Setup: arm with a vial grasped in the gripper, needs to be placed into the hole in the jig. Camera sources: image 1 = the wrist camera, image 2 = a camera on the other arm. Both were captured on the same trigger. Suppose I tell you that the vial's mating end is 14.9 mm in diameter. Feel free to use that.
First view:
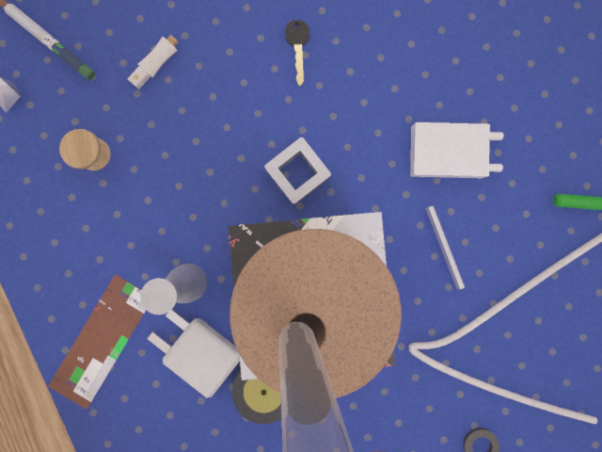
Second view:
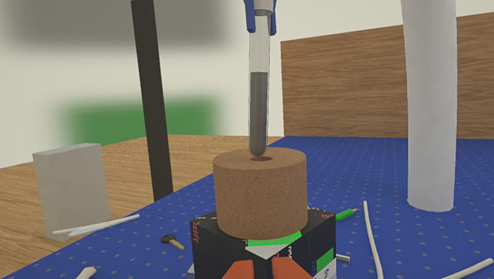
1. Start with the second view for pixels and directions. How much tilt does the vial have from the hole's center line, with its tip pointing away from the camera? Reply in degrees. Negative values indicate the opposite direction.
-1

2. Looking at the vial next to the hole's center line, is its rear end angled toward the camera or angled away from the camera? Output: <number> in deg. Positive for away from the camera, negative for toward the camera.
1

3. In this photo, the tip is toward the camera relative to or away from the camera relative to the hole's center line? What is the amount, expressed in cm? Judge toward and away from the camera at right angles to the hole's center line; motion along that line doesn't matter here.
toward, 0.34 cm

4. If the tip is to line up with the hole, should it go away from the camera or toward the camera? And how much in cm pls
away, 0.34 cm
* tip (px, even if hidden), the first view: [295, 335]
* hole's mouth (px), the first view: [306, 332]
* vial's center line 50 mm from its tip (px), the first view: [304, 382]
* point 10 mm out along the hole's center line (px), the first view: [307, 338]
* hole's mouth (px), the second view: [261, 158]
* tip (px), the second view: [257, 156]
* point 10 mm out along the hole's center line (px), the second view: [261, 145]
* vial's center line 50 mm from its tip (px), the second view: [258, 90]
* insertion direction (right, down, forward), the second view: [0.06, 0.98, 0.16]
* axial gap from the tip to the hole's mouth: 0.21 cm
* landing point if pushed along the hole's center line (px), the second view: [257, 159]
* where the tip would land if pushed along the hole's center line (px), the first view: [295, 334]

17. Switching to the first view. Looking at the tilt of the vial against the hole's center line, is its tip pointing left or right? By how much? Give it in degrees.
left, 3°

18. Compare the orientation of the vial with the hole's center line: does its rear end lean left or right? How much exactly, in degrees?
right, 3°
